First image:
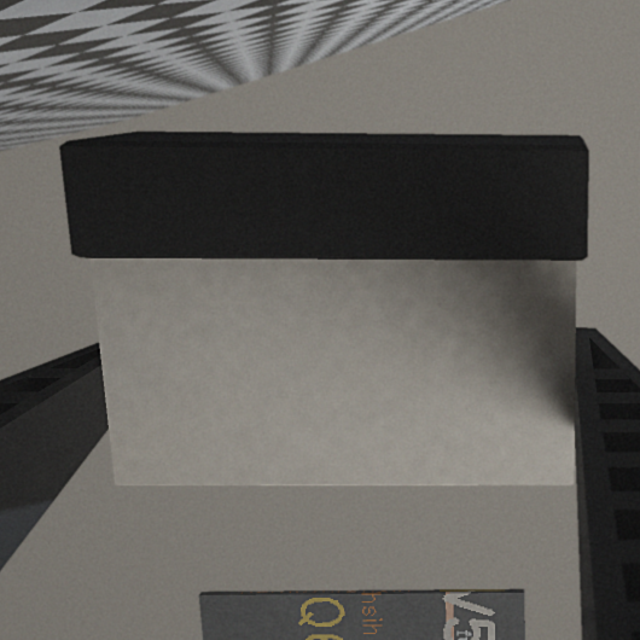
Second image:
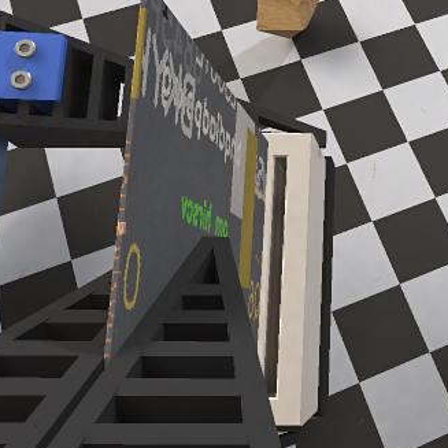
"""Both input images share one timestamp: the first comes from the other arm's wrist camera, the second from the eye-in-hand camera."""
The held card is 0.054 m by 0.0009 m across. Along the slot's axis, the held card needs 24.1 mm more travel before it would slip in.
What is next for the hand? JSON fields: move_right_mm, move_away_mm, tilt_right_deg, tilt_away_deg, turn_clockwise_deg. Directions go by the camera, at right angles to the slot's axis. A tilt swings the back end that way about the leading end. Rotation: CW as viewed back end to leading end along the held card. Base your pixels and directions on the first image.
{"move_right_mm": 0.3, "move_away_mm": -0.6, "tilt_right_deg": 0, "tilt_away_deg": 0, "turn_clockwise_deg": 0}

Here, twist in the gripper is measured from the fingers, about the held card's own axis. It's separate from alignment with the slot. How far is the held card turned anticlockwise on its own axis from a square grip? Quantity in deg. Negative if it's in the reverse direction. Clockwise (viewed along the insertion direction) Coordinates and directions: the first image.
0

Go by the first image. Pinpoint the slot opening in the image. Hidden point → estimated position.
x=359, y=460

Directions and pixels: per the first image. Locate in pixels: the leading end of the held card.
x=363, y=591

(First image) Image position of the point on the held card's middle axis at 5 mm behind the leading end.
x=364, y=617

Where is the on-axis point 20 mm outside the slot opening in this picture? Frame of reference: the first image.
x=364, y=571

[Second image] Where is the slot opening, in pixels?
x=275, y=272

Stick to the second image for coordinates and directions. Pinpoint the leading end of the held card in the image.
x=259, y=267

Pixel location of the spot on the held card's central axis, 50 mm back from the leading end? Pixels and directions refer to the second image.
x=202, y=243

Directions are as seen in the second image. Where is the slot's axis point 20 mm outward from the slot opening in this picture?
x=261, y=266

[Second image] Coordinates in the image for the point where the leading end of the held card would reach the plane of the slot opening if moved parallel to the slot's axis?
x=276, y=274

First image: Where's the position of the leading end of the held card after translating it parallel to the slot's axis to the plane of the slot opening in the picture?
x=357, y=458
